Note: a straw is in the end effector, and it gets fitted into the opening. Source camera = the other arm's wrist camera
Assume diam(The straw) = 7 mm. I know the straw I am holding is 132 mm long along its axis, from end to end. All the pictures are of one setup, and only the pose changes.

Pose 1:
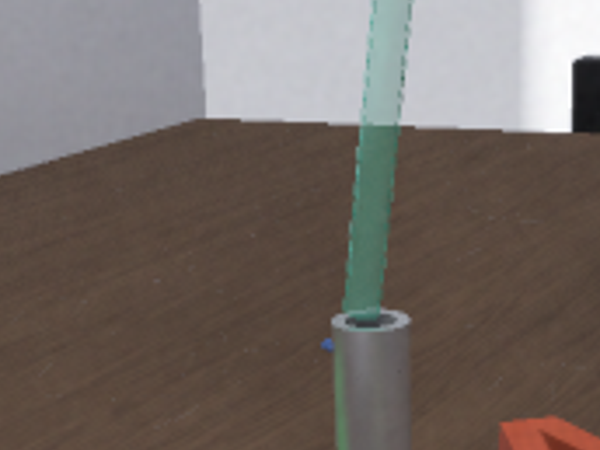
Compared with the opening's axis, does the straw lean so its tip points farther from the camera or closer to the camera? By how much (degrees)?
Farther, 10 degrees
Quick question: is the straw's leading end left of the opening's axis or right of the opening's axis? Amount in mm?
Left, 1.7 mm
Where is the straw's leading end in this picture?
(361, 311)
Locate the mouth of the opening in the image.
(370, 320)
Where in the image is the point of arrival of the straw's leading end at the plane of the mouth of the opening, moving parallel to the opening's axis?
(361, 318)
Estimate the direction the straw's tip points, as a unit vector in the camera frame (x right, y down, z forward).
[-0.03, 0.86, 0.50]
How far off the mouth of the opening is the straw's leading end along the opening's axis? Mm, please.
1.4 mm

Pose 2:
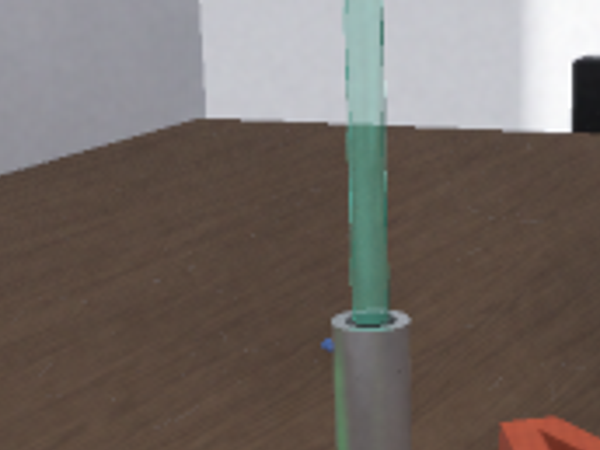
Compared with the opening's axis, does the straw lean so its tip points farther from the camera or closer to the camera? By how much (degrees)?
0 degrees
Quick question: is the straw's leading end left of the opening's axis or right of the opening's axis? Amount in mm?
0.0 mm
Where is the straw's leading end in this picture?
(370, 319)
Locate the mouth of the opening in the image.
(370, 320)
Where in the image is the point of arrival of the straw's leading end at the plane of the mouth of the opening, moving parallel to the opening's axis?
(370, 320)
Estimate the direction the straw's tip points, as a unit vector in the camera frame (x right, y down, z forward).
[0.06, 0.94, 0.34]
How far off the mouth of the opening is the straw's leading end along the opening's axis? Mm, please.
0.1 mm

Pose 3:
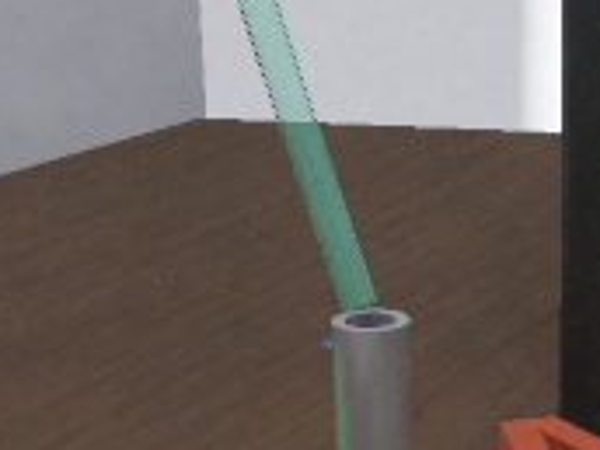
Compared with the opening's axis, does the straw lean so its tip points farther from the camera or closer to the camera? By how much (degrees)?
Closer, 5 degrees
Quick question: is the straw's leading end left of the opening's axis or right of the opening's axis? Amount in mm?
Left, 2.2 mm
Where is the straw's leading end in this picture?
(358, 304)
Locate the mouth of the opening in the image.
(370, 320)
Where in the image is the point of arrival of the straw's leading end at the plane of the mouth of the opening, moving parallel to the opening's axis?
(359, 323)
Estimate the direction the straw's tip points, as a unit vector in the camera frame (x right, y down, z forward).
[0.34, 0.92, 0.22]
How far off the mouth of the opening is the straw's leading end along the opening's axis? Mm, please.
3.9 mm

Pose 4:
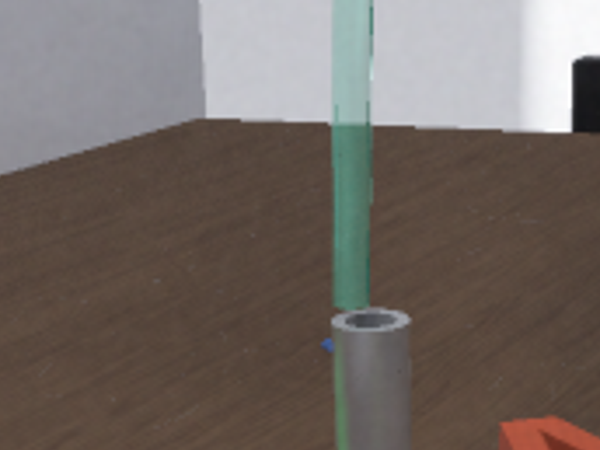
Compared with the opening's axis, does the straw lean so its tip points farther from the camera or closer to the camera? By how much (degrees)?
Farther, 1 degree
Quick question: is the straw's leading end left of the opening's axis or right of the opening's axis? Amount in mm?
Left, 3.7 mm
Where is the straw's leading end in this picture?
(350, 304)
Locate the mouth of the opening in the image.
(370, 320)
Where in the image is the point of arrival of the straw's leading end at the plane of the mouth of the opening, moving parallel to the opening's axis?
(351, 319)
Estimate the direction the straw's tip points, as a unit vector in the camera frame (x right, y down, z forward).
[0.03, 0.93, 0.36]
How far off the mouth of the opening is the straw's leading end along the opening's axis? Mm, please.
3.1 mm

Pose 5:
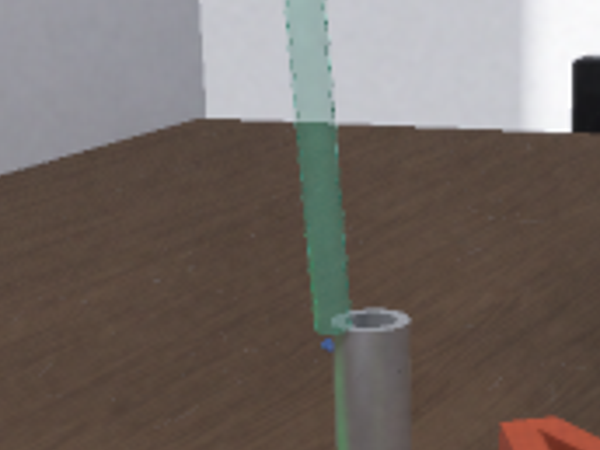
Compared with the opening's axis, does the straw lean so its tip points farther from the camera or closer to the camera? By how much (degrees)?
Farther, 11 degrees
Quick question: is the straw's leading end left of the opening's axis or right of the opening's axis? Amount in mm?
Left, 7.1 mm
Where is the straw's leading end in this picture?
(333, 326)
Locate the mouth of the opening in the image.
(370, 320)
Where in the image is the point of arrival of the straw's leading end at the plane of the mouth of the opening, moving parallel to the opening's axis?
(333, 330)
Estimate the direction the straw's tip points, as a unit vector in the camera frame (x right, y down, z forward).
[0.12, 0.85, 0.51]
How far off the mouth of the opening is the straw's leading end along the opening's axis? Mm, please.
0.8 mm

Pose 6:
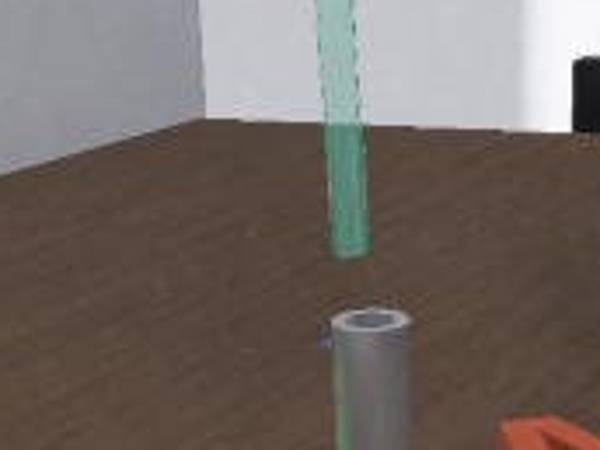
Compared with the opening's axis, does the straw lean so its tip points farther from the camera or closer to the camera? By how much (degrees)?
Closer, 1 degree
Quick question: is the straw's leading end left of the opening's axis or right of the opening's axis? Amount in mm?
Left, 3.3 mm
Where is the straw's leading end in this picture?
(351, 252)
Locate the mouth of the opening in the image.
(370, 320)
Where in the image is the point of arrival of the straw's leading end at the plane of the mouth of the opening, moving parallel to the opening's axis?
(353, 323)
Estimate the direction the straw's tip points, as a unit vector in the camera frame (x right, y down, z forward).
[0.10, 0.94, 0.31]
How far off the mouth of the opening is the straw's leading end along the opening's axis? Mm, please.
13.8 mm

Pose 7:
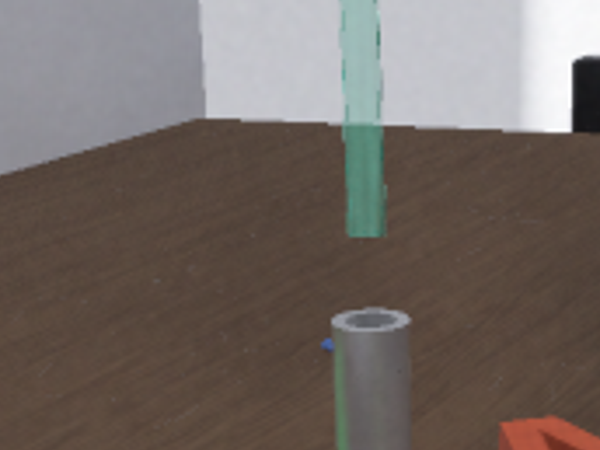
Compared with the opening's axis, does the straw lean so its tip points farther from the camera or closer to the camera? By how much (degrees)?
Closer, 2 degrees
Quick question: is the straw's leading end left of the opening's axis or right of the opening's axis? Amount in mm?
Left, 0.3 mm
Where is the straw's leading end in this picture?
(366, 234)
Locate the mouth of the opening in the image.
(370, 320)
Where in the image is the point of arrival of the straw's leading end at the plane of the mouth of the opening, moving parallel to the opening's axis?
(369, 325)
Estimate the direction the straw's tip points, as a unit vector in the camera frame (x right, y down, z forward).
[0.07, 0.95, 0.30]
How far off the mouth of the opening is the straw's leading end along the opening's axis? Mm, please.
17.7 mm

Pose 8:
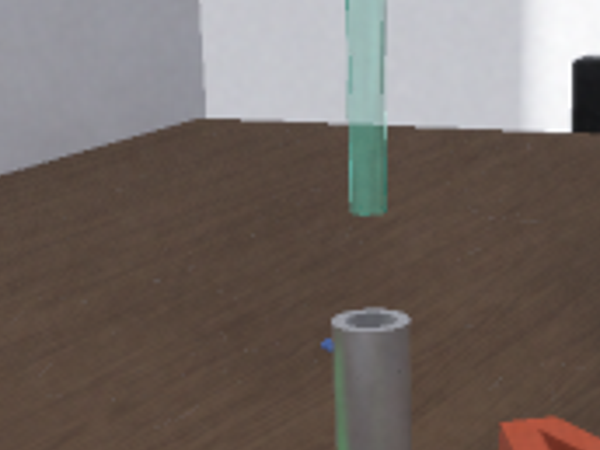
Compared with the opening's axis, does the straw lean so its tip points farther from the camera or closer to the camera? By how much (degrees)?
0 degrees
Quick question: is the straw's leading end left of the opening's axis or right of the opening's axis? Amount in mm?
Right, 0.1 mm
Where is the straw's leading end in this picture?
(368, 211)
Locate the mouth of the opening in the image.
(370, 320)
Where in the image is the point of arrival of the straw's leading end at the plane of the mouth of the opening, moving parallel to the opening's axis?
(371, 319)
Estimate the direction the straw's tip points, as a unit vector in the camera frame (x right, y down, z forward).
[0.06, 0.94, 0.34]
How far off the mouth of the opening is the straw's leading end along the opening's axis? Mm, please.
21.1 mm
